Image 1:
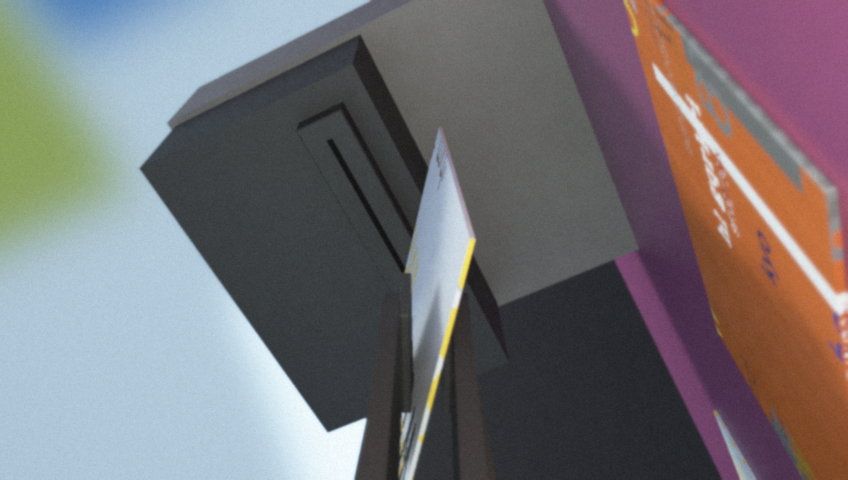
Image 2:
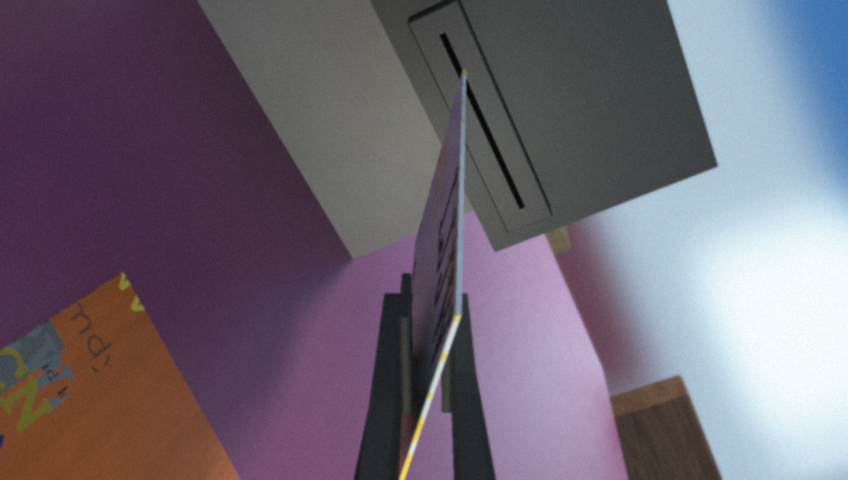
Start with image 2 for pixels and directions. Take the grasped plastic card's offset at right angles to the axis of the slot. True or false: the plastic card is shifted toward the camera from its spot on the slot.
False
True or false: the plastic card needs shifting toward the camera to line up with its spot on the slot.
True
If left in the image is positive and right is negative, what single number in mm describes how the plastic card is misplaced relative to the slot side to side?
+12.4 mm
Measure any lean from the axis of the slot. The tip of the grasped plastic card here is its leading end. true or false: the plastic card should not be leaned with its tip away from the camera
false
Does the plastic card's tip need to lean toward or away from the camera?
It needs to lean away from the camera.
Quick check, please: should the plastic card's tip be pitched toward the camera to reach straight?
No
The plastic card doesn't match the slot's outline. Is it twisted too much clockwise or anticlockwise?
clockwise
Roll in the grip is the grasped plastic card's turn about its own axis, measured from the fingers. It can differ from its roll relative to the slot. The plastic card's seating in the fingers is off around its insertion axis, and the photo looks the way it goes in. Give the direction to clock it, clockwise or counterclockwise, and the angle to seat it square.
counterclockwise, 13°
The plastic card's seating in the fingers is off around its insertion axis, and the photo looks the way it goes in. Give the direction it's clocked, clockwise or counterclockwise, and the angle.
clockwise, 13°
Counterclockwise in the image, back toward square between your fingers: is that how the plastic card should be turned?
Yes
